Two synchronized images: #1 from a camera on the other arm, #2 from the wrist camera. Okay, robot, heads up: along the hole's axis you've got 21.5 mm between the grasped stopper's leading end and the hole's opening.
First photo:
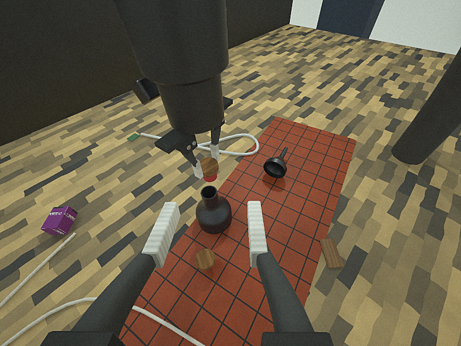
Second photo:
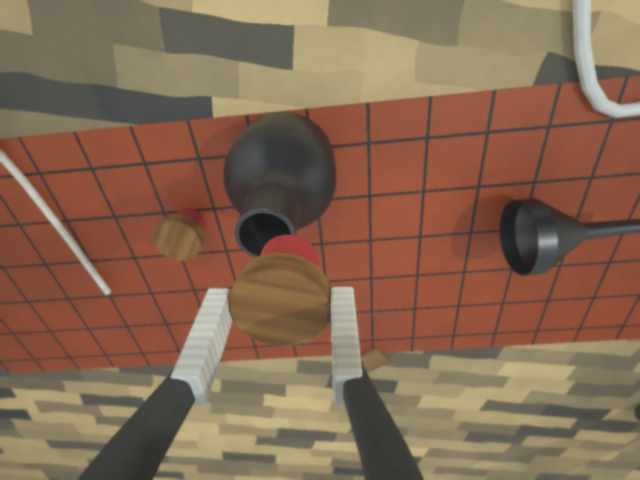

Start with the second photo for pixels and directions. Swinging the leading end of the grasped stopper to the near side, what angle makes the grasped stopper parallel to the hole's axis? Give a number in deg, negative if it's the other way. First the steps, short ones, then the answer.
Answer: If it were straight, the grasped stopper would be seen about 36° from end-on
It's seen about 36° from end-on
Its rear end leans 36 - 36 = 0°
So: 0
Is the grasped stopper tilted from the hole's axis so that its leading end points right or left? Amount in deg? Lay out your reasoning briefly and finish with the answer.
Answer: Leading end at [289, 259]
20 mm back along its center line: [282, 297]
If it were straight, that would be at [284, 298]
The difference has a component of 2.1 px left
At about 3.33 px/mm, that's 2.1 / 3.33 = 0.6 mm
Its rear end leans asin(0.6 / 20) = 2° that way, so its leading end points right
So: right, 2°
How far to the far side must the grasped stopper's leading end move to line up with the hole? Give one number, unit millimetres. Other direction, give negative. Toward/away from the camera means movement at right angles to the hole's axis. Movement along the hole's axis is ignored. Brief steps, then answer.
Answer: The second photo: leading end at [289, 259], hole at [265, 236]
The first photo: leading end at [210, 176], hole at [208, 192]
Let g be the gap along the axis, d the offset away from the second photo's camera, and s the offset to the right in the second photo
s ≈ 10.9 mm
In the second photo it looks 5.6 mm out along the axis: 0.55 g + 0.83 d - 0.06 s = 5.6
In the first photo it looks 21.1 mm out along the axis: 0.58 g - 0.75 d + 0.32 s = 21.1
Solving: g = 21.6 mm, d = -6.8 mm
So: 6.8
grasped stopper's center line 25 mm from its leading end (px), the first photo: [207, 165]
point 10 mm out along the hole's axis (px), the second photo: [261, 249]
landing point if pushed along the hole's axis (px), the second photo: [294, 227]
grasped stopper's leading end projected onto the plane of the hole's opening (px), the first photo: [212, 185]
